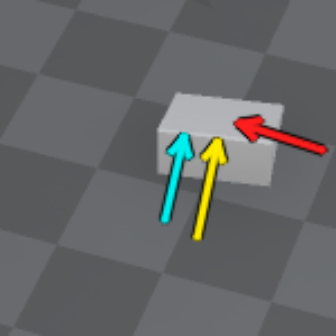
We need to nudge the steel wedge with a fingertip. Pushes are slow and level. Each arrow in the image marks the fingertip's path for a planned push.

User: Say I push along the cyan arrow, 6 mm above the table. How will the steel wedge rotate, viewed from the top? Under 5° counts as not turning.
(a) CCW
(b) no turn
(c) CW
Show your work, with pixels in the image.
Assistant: The push goes from (164, 219) to (184, 136).
In the image, it goes mostly up.
The center of mass is at (220, 136). Projected to the push's height, it's at (219, 140).
The push's line passes left of the center of mass.
Pushing up, left of the center of mass, turns it clockwise.
Answer: c
